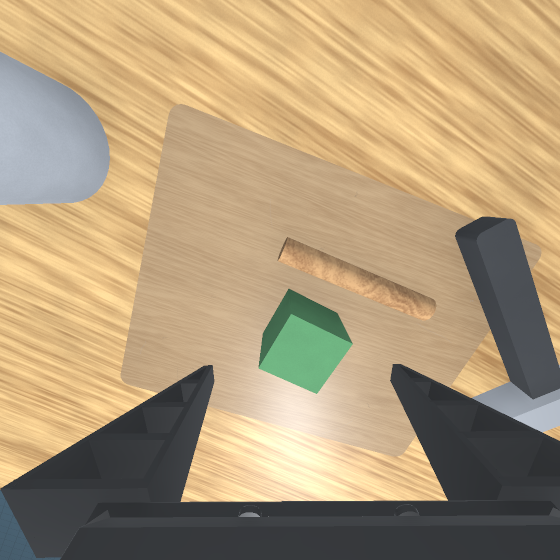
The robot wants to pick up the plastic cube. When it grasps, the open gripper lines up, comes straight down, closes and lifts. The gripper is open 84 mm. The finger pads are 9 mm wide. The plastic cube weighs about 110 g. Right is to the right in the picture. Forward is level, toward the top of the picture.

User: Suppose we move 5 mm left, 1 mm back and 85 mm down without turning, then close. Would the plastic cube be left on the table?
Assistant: Yes.
